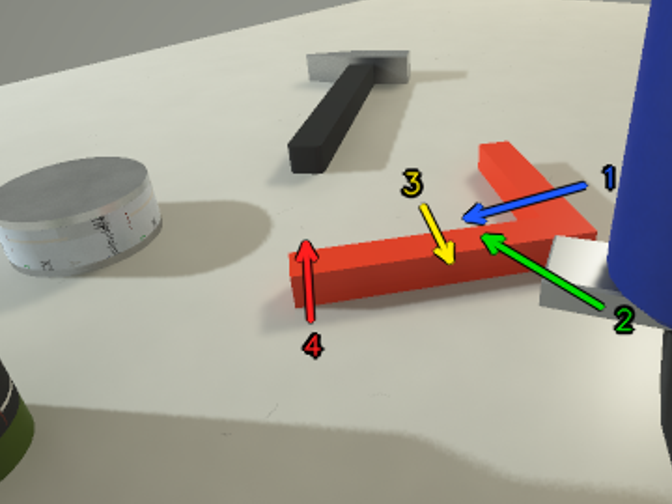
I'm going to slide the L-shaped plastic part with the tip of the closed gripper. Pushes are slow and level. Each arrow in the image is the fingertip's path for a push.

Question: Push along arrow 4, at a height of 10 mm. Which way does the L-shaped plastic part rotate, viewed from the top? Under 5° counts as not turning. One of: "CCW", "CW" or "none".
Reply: CW

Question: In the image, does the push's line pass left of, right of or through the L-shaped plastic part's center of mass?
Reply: Left of it
